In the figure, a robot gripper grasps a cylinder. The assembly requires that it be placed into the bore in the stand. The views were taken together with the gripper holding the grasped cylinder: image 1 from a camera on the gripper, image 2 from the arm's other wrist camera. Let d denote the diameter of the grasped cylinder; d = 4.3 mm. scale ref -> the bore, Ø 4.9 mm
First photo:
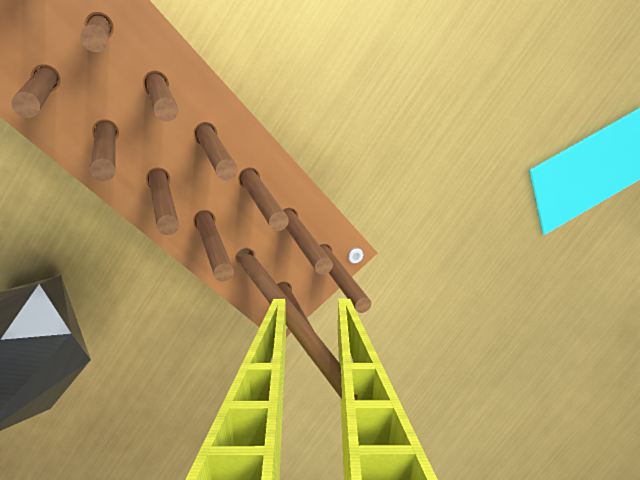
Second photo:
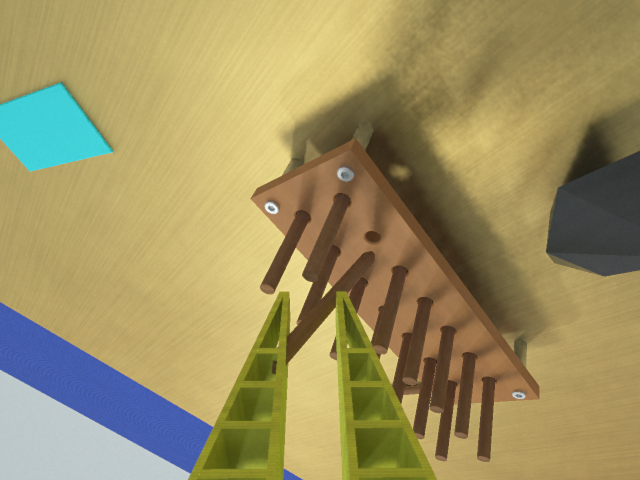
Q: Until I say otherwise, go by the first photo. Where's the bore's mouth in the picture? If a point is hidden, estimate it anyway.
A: (245, 257)
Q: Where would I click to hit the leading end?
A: (244, 257)
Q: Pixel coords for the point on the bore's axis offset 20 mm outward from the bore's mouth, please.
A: (262, 292)
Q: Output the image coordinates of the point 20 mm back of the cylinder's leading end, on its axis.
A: (280, 302)
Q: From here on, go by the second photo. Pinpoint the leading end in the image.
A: (371, 254)
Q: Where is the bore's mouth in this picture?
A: (372, 237)
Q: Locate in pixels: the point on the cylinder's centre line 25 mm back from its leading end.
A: (331, 299)
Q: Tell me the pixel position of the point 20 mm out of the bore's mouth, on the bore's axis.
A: (356, 286)
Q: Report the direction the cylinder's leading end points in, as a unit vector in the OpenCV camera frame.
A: [0.51, -0.46, 0.73]
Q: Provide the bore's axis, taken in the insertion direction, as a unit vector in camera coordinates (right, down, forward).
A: [0.30, -0.69, 0.66]
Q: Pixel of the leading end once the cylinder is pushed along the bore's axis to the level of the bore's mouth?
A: (375, 243)
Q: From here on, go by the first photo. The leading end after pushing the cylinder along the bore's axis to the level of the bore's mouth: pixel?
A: (241, 249)
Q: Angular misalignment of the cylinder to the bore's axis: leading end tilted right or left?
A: left
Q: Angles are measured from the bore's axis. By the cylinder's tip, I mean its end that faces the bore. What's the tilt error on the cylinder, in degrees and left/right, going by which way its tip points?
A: 8.7° left
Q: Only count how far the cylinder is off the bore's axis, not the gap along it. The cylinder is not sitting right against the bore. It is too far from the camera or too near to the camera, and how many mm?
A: Too near to the camera, by 2.6 mm.
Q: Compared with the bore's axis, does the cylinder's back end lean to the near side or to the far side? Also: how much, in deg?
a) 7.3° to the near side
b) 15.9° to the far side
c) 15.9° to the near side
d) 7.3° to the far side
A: b
